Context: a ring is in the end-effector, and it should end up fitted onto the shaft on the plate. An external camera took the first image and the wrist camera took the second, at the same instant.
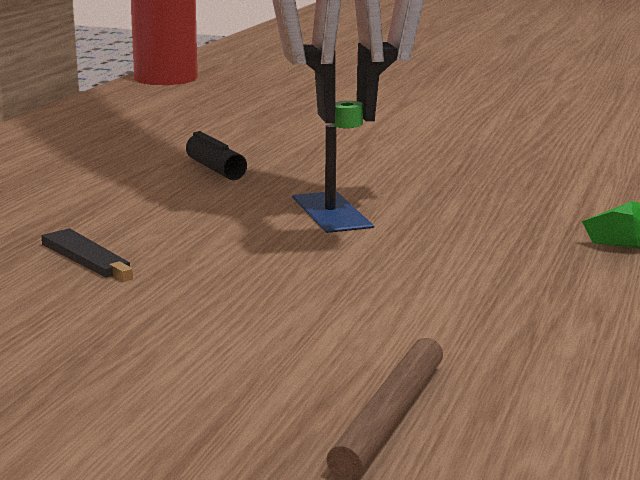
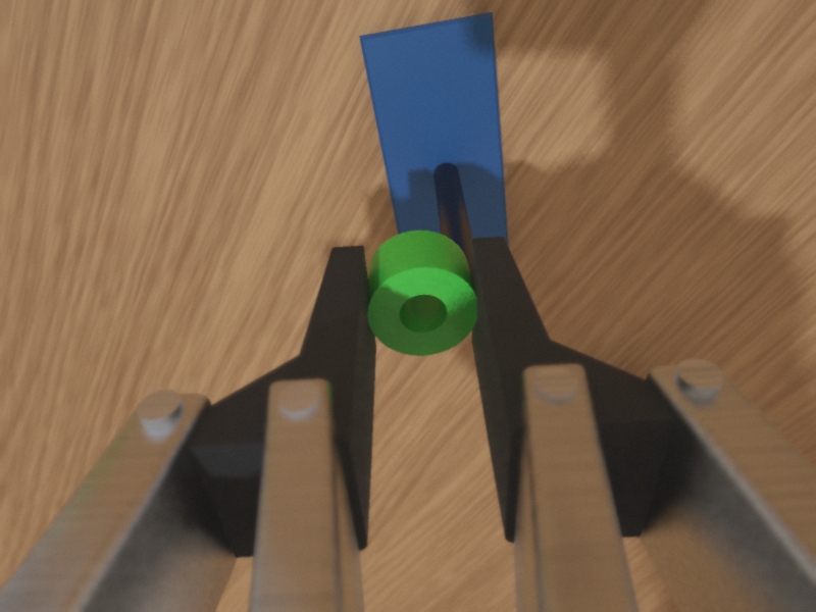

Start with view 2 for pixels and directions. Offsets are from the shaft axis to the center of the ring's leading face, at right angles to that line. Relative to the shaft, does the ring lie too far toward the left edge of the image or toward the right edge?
It lies too far toward the left edge.
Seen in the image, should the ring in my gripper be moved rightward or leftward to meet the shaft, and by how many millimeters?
Rightward, 7.8 mm
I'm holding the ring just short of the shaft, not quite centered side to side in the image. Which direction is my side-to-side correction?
Rightward.
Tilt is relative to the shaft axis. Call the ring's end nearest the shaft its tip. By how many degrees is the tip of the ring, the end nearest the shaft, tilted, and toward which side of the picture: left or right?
2° to the left
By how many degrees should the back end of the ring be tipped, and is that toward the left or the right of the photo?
2°, toward the left.
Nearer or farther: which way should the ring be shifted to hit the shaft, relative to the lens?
Farther
